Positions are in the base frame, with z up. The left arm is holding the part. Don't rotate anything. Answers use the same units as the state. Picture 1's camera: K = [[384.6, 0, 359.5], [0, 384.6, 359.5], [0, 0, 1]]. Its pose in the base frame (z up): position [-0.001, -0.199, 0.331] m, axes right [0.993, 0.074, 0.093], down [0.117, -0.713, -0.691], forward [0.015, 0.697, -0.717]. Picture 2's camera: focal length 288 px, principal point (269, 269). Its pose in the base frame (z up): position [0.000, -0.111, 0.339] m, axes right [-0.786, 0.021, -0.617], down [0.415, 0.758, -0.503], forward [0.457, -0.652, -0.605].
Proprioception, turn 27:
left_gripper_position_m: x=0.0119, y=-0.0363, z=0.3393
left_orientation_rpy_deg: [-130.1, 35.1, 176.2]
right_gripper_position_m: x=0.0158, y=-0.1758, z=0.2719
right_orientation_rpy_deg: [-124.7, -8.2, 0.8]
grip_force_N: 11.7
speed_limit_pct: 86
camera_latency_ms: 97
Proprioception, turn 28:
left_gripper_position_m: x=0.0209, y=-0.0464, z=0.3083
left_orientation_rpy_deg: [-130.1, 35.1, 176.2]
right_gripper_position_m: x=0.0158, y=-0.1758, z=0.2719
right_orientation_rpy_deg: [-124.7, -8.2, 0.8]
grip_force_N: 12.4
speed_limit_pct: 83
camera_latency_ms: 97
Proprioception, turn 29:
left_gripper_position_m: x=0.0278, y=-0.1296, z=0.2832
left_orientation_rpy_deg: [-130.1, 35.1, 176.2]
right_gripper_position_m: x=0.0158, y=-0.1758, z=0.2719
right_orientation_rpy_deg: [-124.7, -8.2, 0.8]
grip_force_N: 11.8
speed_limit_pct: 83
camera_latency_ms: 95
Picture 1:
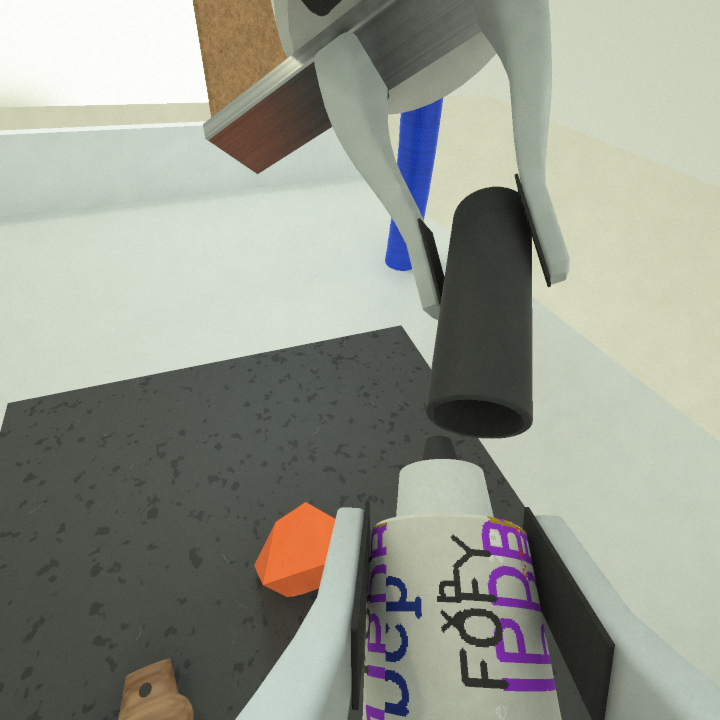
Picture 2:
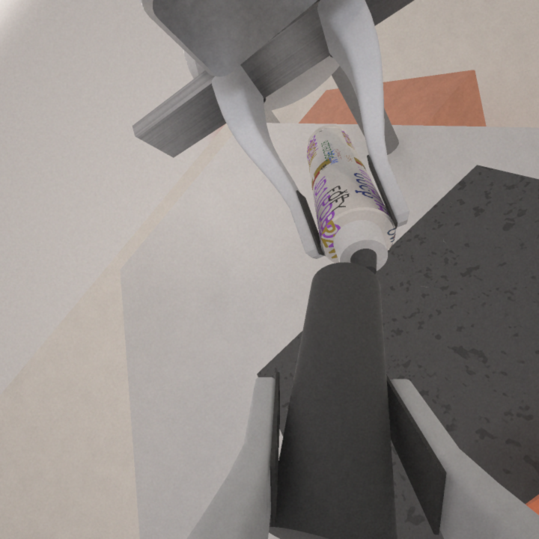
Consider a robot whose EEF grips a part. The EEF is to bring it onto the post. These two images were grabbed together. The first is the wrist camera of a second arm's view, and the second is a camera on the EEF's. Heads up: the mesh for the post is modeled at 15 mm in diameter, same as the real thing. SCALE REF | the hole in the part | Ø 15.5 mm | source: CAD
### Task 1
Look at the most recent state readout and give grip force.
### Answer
11.8 N
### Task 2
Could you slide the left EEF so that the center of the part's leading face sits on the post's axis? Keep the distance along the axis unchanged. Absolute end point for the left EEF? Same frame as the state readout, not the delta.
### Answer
x=0.0213, y=-0.1295, z=0.2811
